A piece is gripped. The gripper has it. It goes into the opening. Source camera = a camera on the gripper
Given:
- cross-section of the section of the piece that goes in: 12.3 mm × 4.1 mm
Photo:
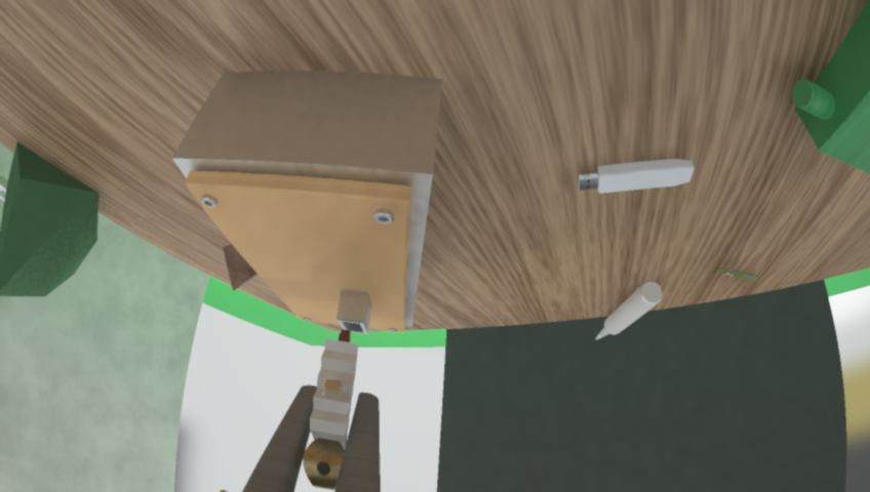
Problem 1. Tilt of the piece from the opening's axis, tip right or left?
Right
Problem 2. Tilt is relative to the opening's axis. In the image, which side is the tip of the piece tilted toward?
Right
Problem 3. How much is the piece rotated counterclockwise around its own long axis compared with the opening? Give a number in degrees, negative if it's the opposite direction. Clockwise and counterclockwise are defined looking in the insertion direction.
-7
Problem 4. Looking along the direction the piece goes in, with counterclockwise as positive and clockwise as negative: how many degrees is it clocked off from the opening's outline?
-7°
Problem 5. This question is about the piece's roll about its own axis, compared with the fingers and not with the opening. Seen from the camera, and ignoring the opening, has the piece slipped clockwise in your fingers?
Yes
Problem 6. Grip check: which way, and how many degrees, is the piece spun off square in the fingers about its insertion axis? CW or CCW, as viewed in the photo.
CW 16°
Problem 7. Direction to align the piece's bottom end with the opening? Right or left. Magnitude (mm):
Right, 2 mm
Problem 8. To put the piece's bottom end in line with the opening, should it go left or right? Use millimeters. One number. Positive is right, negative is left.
2
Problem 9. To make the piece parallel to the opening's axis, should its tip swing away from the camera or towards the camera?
Towards
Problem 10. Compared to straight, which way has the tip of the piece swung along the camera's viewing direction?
Away from the camera
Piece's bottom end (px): (345, 335)
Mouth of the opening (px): (353, 327)
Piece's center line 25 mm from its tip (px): (335, 400)
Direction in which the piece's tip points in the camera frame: [0.01, -0.74, 0.68]
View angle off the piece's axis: 63°
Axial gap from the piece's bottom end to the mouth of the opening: 4 mm
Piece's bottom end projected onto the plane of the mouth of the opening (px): (347, 326)
